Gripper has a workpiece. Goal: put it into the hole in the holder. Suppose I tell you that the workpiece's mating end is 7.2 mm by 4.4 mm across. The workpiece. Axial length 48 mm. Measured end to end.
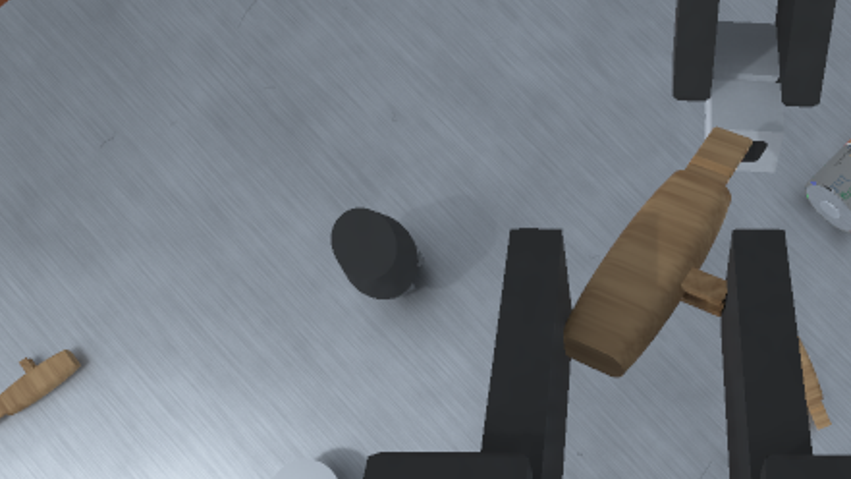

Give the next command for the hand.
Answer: Swing the workpiece's rear end 25° to the right and 5° away from the viewer, pivoting on its tip. Roll it 2° clockwise, as seen from its rear end. Shift the workpiece 1.9 mm to the right and 10.4 mm away from the viewer. Then slide it straight in.
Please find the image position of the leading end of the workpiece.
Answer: (732, 141)
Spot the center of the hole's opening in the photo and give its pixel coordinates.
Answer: (743, 151)
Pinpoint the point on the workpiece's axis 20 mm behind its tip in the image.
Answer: (680, 221)
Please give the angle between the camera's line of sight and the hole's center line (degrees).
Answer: 45
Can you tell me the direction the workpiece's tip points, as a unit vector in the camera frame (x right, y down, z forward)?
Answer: [0.47, -0.72, 0.52]
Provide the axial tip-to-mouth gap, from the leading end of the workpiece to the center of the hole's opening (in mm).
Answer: 8.2
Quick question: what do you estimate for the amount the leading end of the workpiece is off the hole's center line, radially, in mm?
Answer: 10.6
